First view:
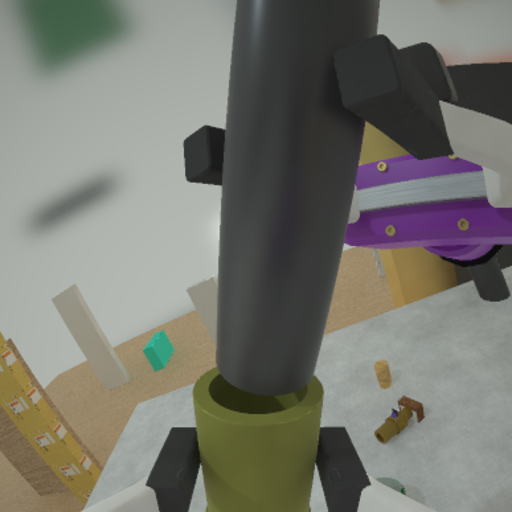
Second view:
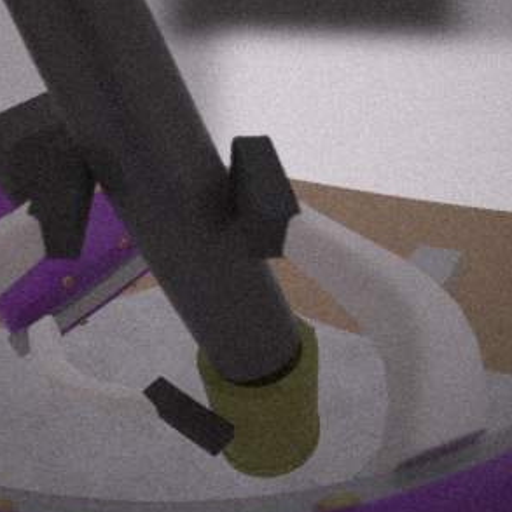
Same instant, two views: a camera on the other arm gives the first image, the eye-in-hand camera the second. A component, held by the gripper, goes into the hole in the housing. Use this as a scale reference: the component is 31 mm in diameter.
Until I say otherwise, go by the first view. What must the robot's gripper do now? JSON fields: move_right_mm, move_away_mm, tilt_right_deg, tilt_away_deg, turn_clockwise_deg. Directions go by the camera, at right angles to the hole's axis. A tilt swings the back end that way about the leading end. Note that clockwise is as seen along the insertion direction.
{"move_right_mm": -2.2, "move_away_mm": -2.0, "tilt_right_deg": -6, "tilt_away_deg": 13, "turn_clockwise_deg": 0}
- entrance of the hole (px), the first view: (258, 386)
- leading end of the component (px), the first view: (265, 365)
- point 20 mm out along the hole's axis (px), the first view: (257, 326)
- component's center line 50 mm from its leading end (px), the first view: (285, 204)
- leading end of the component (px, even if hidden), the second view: (256, 346)
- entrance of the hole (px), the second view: (256, 350)
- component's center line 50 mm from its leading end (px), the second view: (194, 235)
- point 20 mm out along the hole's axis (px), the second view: (251, 314)
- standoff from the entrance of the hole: 6.3 mm
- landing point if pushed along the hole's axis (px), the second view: (257, 357)
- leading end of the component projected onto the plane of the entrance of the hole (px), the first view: (264, 383)
